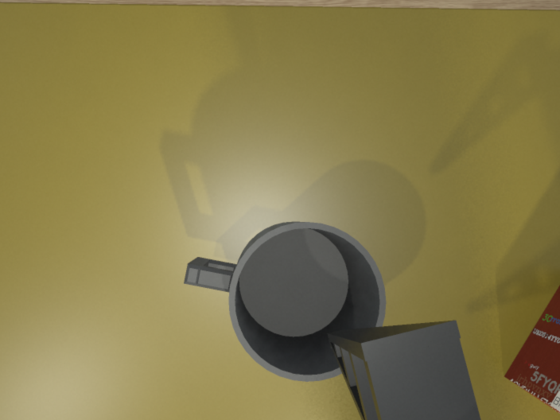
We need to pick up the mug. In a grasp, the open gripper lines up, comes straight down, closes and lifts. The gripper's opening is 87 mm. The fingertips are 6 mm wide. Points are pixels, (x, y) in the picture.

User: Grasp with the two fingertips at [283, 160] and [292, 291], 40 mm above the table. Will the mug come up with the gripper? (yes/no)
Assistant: yes
